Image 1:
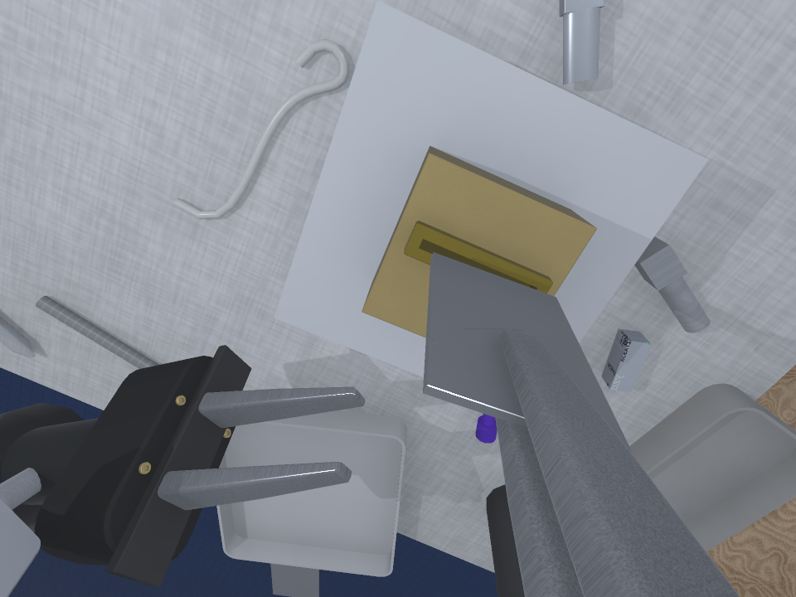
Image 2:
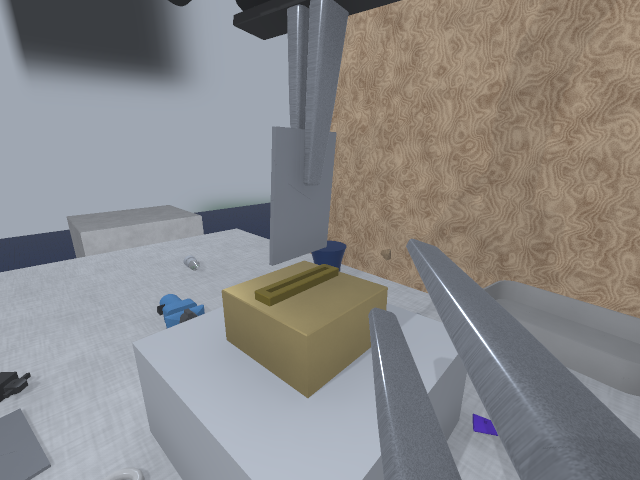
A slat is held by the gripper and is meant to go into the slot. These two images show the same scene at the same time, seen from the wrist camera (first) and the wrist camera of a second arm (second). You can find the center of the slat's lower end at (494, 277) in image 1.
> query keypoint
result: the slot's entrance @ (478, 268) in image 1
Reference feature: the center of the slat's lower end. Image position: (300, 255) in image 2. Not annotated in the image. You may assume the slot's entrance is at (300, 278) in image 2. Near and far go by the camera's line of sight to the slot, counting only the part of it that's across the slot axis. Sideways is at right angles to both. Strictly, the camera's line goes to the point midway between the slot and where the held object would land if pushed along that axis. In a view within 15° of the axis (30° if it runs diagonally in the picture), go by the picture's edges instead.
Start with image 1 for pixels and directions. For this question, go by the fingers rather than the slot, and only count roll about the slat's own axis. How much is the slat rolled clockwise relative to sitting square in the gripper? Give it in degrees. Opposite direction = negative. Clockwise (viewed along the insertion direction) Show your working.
Across its leading end, its midline runs from (432, 255) to (554, 299)
Square in the fingers, that would run from (432, 255) to (554, 299)
So it's rolled about 0°
=> 0

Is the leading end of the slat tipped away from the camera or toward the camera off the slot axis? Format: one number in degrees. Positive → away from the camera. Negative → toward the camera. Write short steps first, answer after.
If it were straight, the slat would be seen about 23° from end-on
It's seen about 27° from end-on
Its back end leans 27 - 23 = 4° away from the camera, so its leading end points toward the camera
=> -4

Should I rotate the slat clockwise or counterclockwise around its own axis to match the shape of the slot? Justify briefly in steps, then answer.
Across its leading end, its midline runs from (432, 255) to (554, 299)
Matched to the slot, that would run from (433, 252) to (552, 302)
So it's rolled about 3° counterclockwise
=> clockwise
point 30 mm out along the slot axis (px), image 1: (487, 298)
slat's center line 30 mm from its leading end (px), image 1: (504, 319)
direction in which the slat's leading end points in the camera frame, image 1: [0.09, -0.48, 0.87]
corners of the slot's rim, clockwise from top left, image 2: (265, 290), (324, 266), (329, 268), (270, 292)
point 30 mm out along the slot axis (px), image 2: (299, 232)
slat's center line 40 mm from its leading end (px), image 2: (304, 191)
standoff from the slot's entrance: 13.9 mm
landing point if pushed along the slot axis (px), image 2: (300, 275)
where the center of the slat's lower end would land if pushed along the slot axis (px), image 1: (489, 265)
